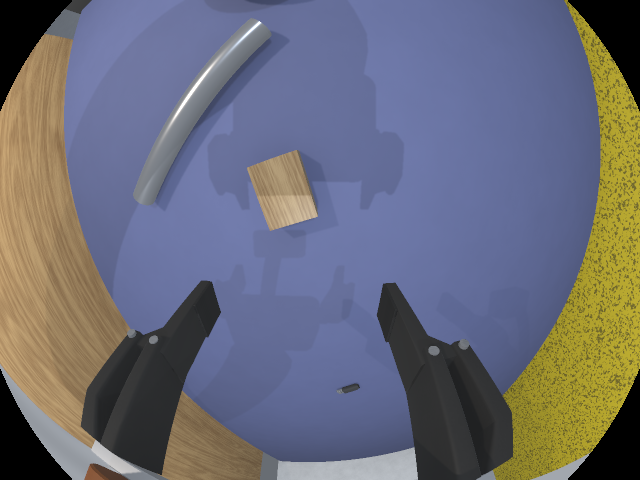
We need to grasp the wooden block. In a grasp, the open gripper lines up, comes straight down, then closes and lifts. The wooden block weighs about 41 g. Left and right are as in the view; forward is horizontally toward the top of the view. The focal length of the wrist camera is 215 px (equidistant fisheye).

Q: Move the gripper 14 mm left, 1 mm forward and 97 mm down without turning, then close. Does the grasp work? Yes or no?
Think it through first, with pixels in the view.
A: Open fingertips: (241, 236) and (339, 236)
Their height above the table: 15 mm
Way in: clear.
The fingers overlap it by 10 mm from their tips.
They only catch its edge, so the first finger pushes it aside.
Answer: No

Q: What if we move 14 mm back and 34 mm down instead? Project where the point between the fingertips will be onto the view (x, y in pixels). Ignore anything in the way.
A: (300, 287)

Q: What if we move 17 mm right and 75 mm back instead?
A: (323, 372)

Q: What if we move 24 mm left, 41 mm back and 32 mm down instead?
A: (272, 314)

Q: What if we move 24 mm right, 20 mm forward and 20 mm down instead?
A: (336, 253)
